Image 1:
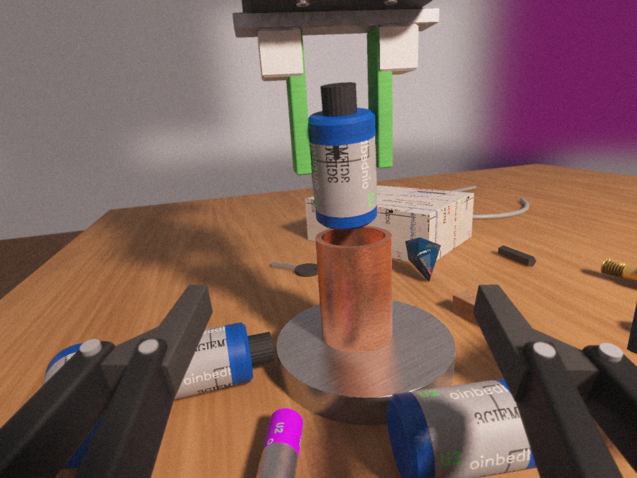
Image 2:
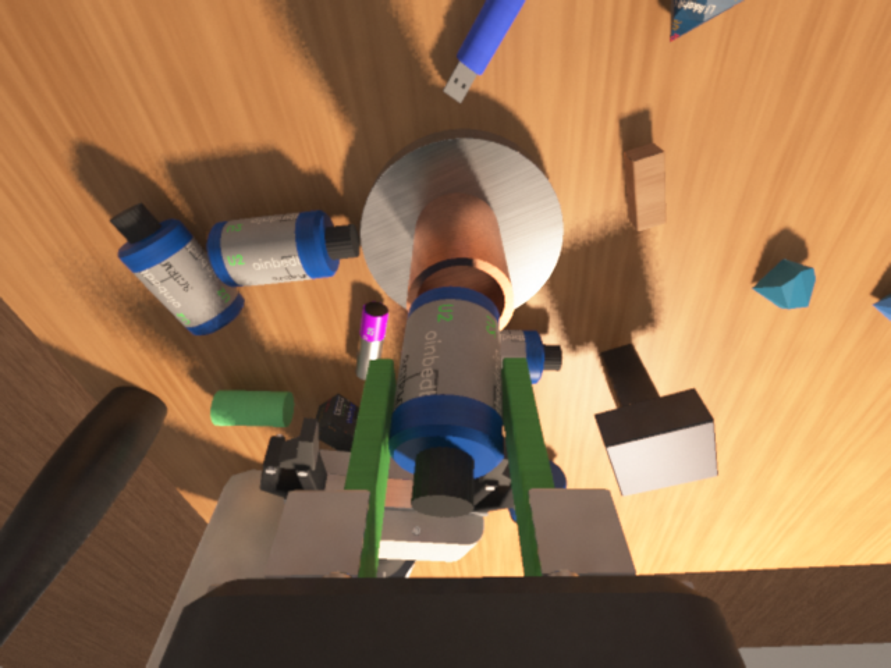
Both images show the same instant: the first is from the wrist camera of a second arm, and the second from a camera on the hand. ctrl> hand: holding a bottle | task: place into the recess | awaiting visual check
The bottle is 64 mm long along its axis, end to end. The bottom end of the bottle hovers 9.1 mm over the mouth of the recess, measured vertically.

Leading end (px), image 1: (346, 218)
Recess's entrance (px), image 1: (353, 235)
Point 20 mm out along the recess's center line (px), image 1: (351, 197)
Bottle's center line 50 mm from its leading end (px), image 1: (340, 118)
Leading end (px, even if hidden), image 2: (453, 315)
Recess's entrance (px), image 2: (460, 304)
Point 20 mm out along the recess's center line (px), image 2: (462, 340)
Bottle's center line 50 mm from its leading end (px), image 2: (445, 452)
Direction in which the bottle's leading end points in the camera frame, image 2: [0.06, -0.75, 0.66]
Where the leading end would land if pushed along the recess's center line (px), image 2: (453, 300)
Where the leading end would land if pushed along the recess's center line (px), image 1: (347, 235)

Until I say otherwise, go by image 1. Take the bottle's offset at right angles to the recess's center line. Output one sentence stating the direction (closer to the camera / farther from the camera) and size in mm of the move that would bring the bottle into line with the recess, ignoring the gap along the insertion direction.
Move it 1.4 mm closer to the camera.

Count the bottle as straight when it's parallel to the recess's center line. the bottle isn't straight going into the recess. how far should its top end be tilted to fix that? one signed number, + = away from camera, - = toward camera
+10°

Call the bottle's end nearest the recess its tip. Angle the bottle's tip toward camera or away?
toward

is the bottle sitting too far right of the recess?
no

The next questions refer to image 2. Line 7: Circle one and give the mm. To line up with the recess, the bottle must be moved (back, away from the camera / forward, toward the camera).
Back, away from the camera, 2.2 mm

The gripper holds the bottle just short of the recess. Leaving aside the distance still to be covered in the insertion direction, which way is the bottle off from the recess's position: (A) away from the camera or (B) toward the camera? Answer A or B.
B
